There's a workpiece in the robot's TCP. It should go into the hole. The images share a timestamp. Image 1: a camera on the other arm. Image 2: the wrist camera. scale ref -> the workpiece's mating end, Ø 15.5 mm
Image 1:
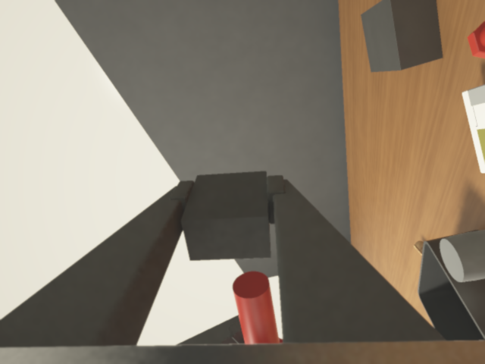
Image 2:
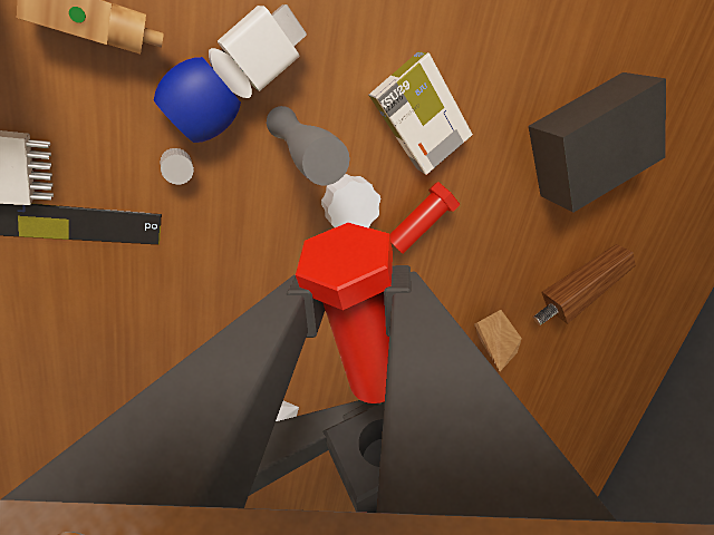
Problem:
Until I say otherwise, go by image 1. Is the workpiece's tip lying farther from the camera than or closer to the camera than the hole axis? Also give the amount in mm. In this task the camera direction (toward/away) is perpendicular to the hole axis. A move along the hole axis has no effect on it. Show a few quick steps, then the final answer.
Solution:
Image 1: tip at (250, 284), hole at (232, 231)
Image 2: tip at (376, 379), hole at (383, 442)
Let g be the gap along the axis, d the offset away from image 1's camera, and s the offset to the right in image 1
s ≈ 4.6 mm
In image 1 it looks 22.4 mm out along the axis: 0.8 g - 0.6 d + 0.01 s = 22.4
In image 2 it looks 0.2 mm across the axis (right is positive): 0.98 d - 0.22 s = 0.2
Solving: g = 28.9 mm, d = 1.2 mm
So: 1.2 mm farther

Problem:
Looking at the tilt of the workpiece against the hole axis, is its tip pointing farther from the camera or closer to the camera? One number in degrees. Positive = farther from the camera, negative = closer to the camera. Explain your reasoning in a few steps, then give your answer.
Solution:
Tip at (250, 284)
30 mm back along its center line: (260, 334)
If it were straight, that would be at (256, 331)
The difference has a component of 3.7 px closer to the camera
At about 1.97 px/mm, that's 3.7 / 1.97 = 1.9 mm
Its rear end leans asin(1.9 / 30) = 4° that way, so its tip points farther from the camera
So: 4

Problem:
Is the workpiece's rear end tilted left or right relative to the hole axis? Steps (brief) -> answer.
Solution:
Tip at (250, 284)
30 mm back along its center line: (260, 334)
If it were straight, that would be at (256, 331)
The difference has a component of 4.3 px right
At about 2.21 px/mm, that's 4.3 / 2.21 = 1.9 mm
Its rear end leans asin(1.9 / 30) = 4° that way, so its tip points left
So: right

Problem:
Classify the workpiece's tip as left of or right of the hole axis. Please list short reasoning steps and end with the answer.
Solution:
Tip at (250, 284), hole at (232, 231)
Gap along the axis ≈ 29.0 mm
Pushed straight in, it lands at (244, 227)
Its miss has a component of 12.5 px right
Scale that way ≈ 2.72 px/mm
Offset = 12.5 / 2.72 = 4.6 mm
So: right
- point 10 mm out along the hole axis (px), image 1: (235, 252)
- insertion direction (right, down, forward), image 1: [-0.09, -0.87, -0.48]
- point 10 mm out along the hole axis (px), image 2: (381, 427)
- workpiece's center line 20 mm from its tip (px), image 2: (364, 335)
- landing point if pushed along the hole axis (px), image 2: (382, 428)
